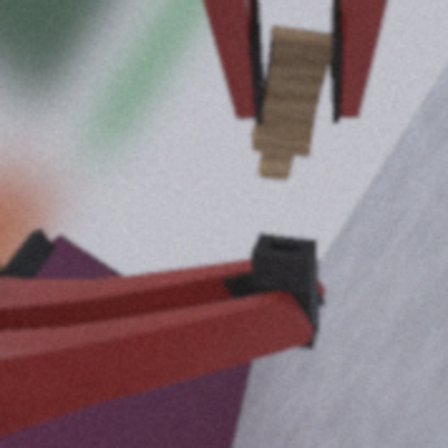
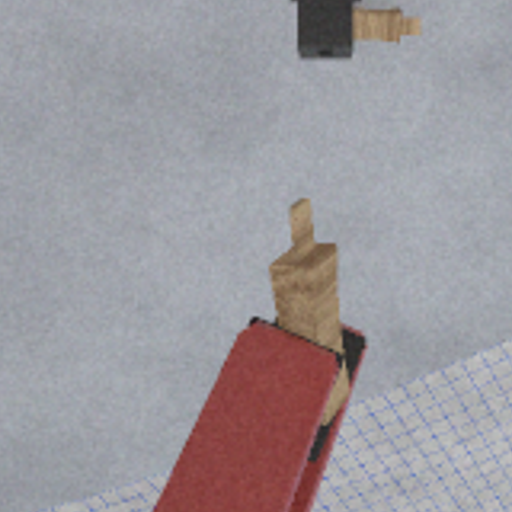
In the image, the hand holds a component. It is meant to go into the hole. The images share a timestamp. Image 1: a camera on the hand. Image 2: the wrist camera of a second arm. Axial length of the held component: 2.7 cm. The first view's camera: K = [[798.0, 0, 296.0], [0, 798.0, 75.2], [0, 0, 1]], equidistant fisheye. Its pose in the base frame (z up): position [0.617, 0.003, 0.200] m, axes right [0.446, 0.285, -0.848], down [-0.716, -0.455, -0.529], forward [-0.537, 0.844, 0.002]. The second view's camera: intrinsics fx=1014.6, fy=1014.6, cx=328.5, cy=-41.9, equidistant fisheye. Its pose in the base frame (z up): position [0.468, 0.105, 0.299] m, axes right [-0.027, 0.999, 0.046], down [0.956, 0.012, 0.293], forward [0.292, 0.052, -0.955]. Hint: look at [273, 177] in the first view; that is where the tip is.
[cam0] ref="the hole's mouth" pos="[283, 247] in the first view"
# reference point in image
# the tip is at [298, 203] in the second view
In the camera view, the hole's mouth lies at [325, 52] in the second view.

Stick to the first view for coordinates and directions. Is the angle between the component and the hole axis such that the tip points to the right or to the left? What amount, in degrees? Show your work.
Tip at [273, 177]
20 mm back along its center line: [295, 73]
If it were straight, that would be at [266, 73]
The difference has a component of 28.7 px to the right
At about 6.31 px/mm, that's 28.7 / 6.31 = 4.5 mm
Its rear end leans asin(4.5 / 20) = 13° that way, so its tip points to the left
Final answer: Left, 13°
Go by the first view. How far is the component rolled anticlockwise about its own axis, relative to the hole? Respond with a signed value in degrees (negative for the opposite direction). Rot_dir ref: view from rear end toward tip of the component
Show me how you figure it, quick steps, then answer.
Across its tip, its midline runs from [257, 176] to [289, 179]
Matched to the hole, that would run from [257, 173] to [288, 182]
So it's rolled about 19° anticlockwise
Final answer: 19
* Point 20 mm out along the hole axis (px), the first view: [278, 158]
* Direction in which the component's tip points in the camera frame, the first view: [-0.19, 0.89, 0.42]
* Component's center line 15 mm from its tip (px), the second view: [309, 321]
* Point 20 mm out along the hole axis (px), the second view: [325, 219]
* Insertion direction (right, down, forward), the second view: [0.00, -0.97, 0.23]
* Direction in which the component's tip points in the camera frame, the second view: [-0.09, -1.00, 0.02]
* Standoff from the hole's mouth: 18.1 mm
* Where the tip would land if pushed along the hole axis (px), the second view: [299, 52]
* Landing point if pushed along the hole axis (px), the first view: [279, 258]
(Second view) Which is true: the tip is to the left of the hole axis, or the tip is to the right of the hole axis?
Left
